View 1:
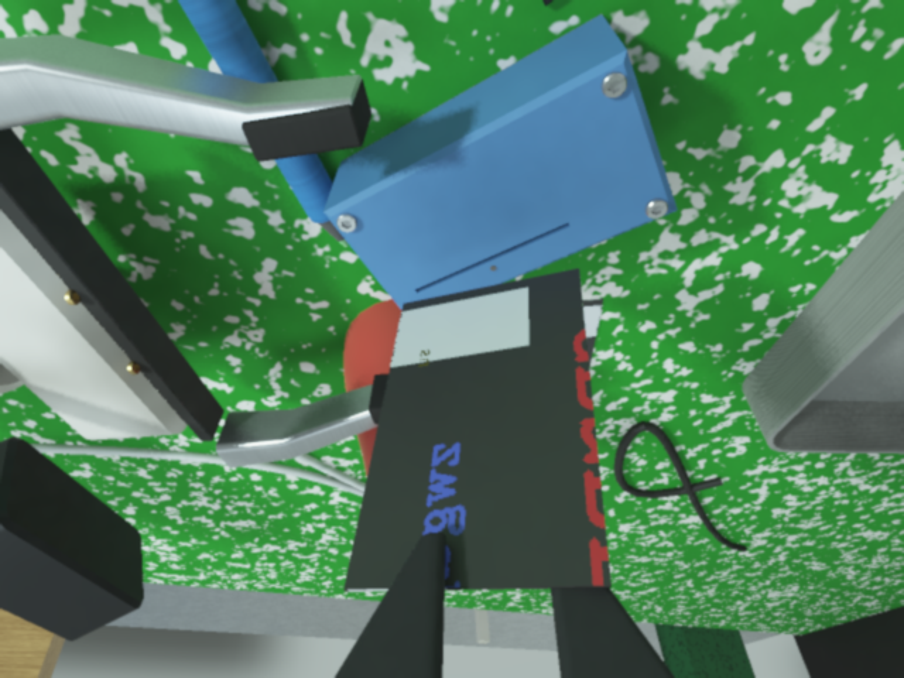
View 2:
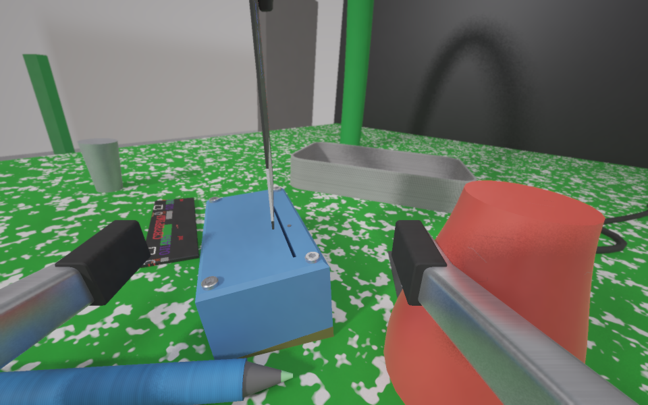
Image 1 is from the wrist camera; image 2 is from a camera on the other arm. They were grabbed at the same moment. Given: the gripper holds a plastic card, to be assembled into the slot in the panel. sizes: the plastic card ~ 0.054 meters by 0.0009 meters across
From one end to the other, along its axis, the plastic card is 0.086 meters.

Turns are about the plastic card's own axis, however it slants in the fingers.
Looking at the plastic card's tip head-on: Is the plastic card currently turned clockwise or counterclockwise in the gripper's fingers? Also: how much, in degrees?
Clockwise, 15°
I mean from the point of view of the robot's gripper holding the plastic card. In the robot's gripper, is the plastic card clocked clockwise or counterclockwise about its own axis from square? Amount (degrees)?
Counterclockwise, 15°
